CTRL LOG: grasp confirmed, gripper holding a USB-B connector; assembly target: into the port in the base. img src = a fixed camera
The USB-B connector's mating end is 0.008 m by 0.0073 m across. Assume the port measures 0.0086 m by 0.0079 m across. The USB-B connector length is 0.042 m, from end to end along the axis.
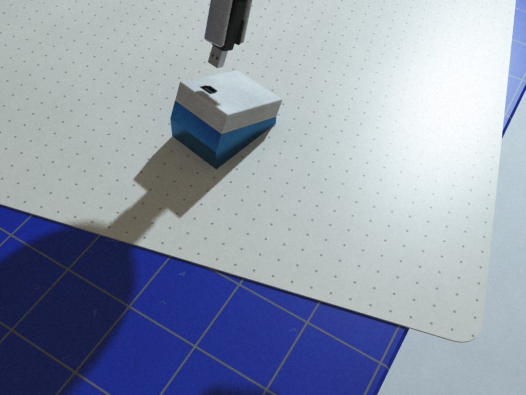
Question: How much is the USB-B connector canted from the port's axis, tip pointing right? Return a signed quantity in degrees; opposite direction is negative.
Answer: 0

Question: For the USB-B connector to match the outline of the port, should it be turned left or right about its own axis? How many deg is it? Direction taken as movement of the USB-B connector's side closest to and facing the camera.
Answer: Hard to tell from this view: somewhere between 27 deg left and 9 deg right. I'd look again from closer, or from another side.
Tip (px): (216, 64)
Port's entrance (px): (209, 89)
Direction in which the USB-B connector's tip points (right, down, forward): [-0.31, 0.78, 0.54]
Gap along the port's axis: 17.2 mm
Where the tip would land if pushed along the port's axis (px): (209, 89)
